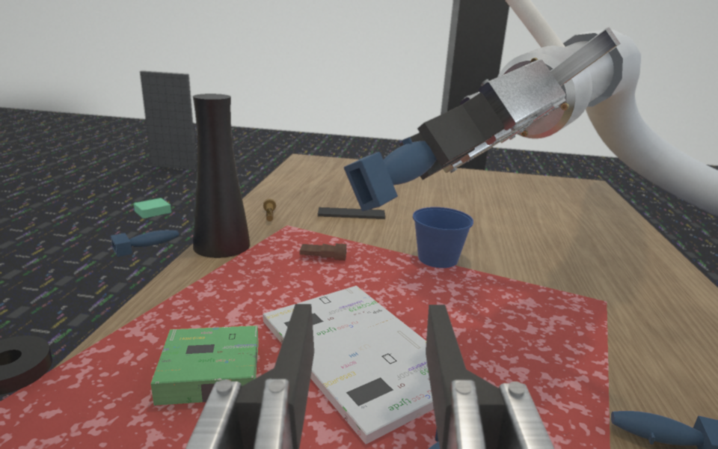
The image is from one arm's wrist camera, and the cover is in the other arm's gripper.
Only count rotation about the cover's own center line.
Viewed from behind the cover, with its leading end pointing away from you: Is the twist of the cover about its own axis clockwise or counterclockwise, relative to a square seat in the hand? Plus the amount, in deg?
15° counterclockwise
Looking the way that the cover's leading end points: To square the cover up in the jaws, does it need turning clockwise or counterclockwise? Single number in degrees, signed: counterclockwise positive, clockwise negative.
-15
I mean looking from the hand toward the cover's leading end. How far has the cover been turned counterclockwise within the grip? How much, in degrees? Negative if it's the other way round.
15
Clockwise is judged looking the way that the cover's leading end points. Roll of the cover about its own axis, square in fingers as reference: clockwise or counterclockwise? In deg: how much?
15° counterclockwise
